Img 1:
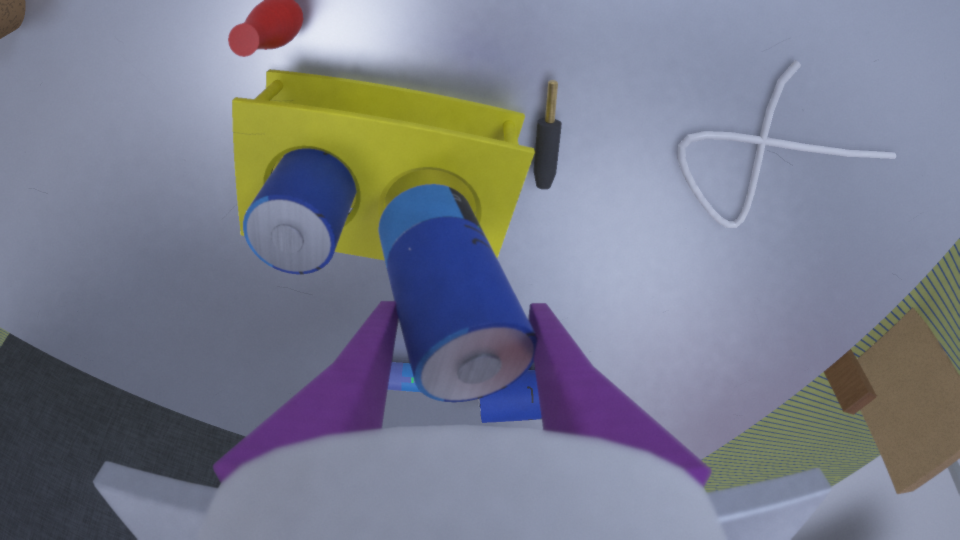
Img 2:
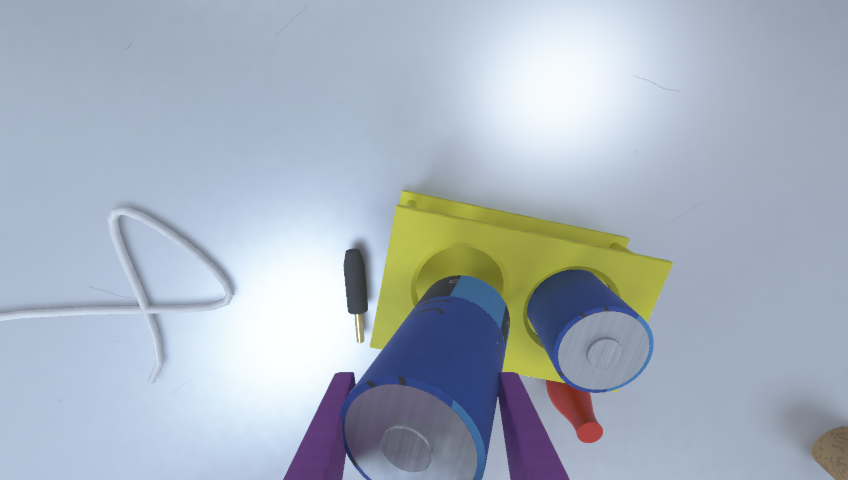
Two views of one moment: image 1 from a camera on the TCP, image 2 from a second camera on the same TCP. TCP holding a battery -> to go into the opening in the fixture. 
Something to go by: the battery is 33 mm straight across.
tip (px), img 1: (425,224)
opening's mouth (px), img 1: (429,212)
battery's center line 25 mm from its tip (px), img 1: (443,272)
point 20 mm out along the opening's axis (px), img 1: (425,245)
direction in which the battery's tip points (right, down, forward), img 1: [-0.30, -0.66, 0.69]
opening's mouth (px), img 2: (460,290)
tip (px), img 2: (463,317)
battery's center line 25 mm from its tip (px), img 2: (447,355)
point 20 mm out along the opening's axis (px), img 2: (465,314)
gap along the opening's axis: 14.1 mm
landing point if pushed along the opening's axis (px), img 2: (460,300)
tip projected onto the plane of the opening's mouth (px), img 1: (428,202)
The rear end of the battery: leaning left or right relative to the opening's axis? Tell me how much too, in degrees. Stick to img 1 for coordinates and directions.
17° right
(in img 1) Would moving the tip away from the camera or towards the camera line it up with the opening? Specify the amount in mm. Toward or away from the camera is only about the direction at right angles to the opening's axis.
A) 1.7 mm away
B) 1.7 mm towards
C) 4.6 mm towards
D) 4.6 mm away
D
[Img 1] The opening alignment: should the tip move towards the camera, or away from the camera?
away
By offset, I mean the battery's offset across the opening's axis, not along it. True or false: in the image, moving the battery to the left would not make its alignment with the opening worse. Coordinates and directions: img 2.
False
